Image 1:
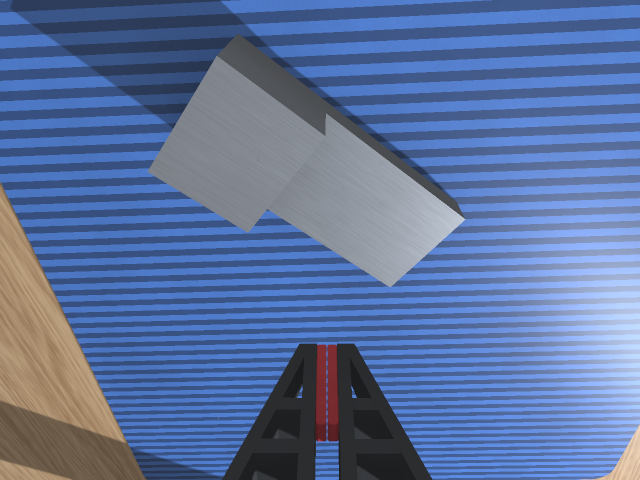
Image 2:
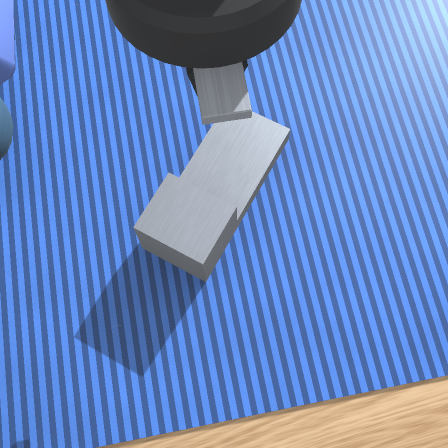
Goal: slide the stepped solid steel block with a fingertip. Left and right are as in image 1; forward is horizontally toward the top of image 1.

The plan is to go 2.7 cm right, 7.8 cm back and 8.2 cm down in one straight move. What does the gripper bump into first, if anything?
Nothing
